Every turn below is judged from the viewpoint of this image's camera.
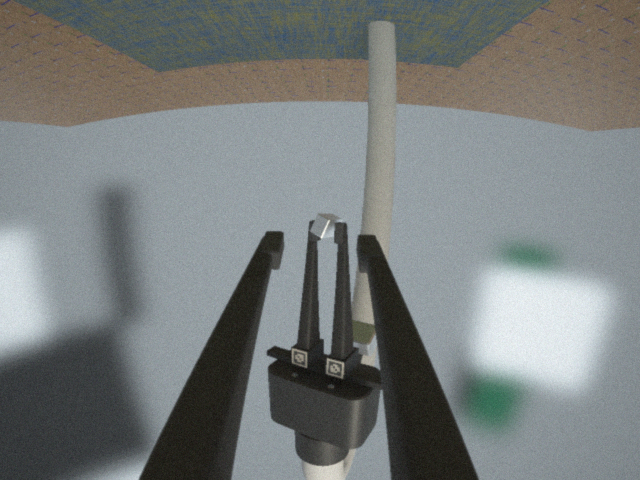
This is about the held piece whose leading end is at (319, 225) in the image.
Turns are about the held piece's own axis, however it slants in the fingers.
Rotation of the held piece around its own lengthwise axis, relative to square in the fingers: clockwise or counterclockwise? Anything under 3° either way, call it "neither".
Clockwise
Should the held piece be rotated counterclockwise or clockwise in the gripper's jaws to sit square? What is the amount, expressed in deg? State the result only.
23° counterclockwise
